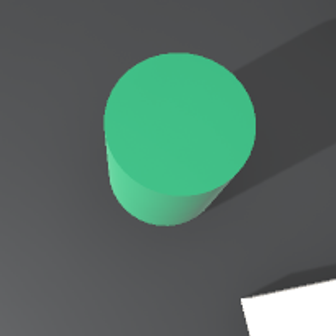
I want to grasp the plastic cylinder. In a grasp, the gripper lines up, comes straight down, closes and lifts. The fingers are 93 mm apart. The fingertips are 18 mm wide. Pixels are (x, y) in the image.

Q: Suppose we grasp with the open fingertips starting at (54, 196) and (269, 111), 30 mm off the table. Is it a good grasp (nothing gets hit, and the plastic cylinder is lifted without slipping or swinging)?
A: Yes.
